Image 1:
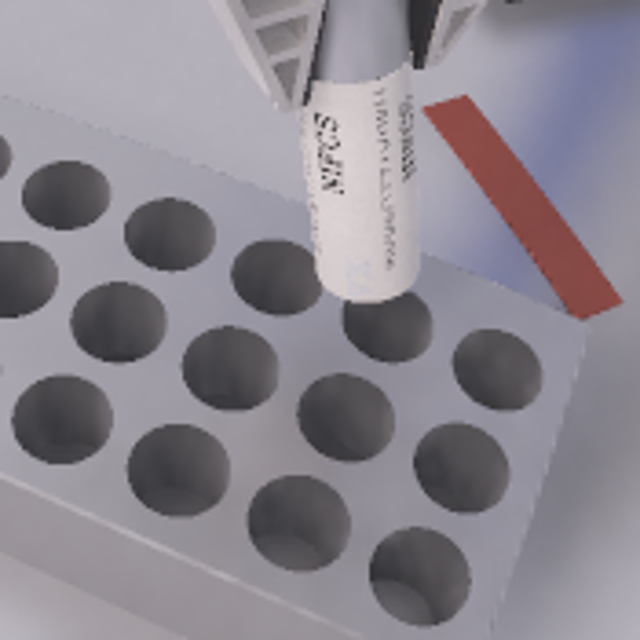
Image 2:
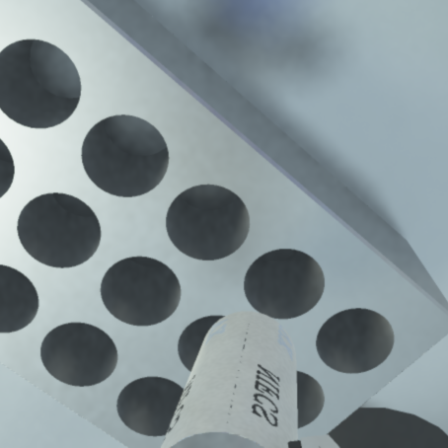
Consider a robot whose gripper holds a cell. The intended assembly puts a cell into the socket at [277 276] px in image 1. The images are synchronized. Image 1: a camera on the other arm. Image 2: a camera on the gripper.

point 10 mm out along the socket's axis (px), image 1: (283, 246)

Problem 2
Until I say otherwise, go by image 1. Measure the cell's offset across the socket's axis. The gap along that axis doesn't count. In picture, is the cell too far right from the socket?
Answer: Yes

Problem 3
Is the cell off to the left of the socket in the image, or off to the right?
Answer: It's off to the right.
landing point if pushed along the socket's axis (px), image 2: (243, 290)
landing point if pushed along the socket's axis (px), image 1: (346, 338)

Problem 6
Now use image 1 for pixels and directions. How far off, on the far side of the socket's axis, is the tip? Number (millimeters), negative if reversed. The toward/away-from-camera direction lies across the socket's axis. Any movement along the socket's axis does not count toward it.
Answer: -10

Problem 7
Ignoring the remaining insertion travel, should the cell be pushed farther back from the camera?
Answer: Yes.

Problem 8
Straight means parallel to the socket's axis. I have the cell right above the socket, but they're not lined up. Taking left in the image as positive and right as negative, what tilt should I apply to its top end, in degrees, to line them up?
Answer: -15°

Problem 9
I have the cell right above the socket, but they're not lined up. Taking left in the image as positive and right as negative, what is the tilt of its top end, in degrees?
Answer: 15°
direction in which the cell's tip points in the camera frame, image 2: [0.13, -0.05, 0.99]

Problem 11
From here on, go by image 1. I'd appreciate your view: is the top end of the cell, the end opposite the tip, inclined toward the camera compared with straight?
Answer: No

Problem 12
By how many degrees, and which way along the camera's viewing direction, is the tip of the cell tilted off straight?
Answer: 10° toward the camera
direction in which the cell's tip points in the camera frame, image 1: [0.21, 0.61, 0.76]
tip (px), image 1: (368, 268)
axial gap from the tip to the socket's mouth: 24 mm
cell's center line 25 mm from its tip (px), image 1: (359, 153)
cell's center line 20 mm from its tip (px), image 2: (239, 407)
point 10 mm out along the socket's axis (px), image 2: (207, 244)
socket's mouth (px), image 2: (207, 223)
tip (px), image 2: (248, 357)
